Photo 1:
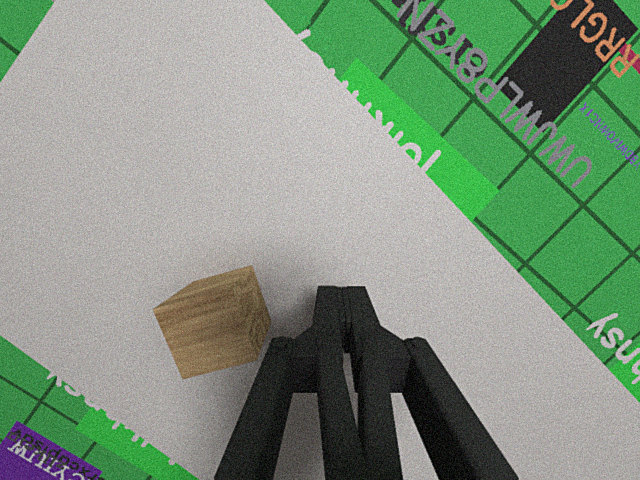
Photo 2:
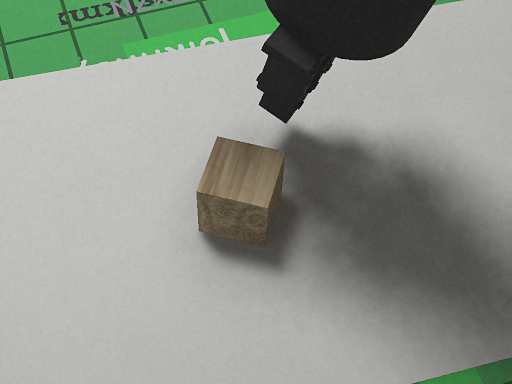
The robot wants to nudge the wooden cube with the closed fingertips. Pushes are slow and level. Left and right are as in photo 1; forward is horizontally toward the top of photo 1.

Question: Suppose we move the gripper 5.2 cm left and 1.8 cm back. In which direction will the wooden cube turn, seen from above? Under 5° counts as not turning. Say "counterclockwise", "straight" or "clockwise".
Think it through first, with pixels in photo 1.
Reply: The push goes from [340, 301] to [231, 336].
In photo 1, it goes mostly left.
The center of mass is at [221, 316]. Projected to the push's height, it's at [216, 321].
The push's line passes below the center of mass.
Pushing left, below the center of mass, turns it clockwise.
Answer: clockwise

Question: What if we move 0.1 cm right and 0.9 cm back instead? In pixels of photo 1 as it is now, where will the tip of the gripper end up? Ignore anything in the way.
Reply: [341, 319]

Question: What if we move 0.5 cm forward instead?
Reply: [340, 290]

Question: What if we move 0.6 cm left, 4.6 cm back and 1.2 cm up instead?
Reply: [328, 409]

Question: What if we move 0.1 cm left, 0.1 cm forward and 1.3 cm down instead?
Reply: [336, 288]
